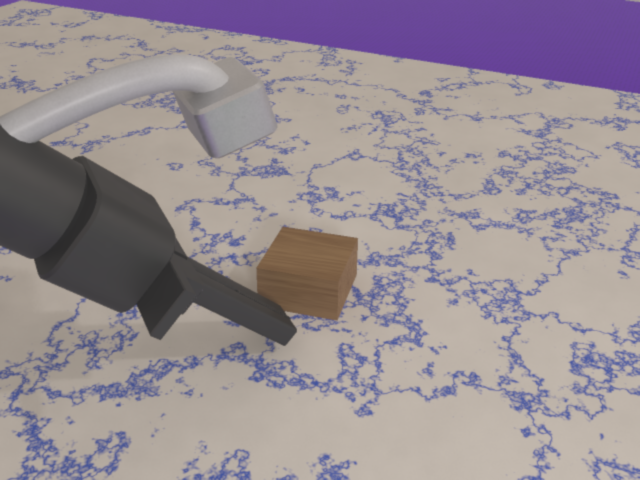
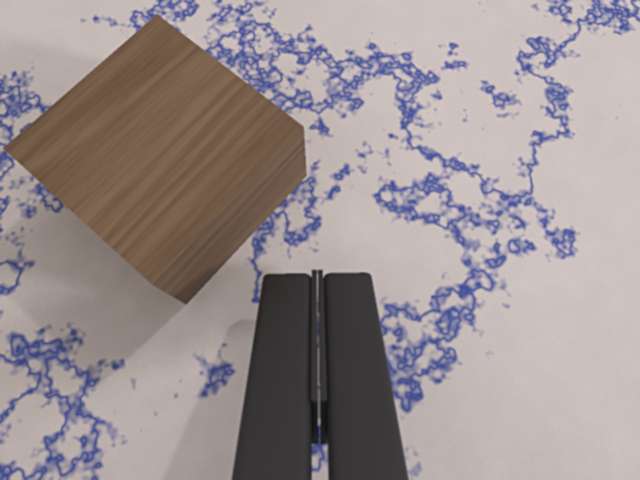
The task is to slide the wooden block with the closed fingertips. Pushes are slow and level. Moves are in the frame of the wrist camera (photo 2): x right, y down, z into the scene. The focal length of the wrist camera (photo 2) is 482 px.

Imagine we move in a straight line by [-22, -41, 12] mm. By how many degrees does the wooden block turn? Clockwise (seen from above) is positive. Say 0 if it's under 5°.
-34

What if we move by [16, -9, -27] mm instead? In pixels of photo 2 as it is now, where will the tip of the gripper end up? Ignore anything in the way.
[406, 252]

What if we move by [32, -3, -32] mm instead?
[510, 290]
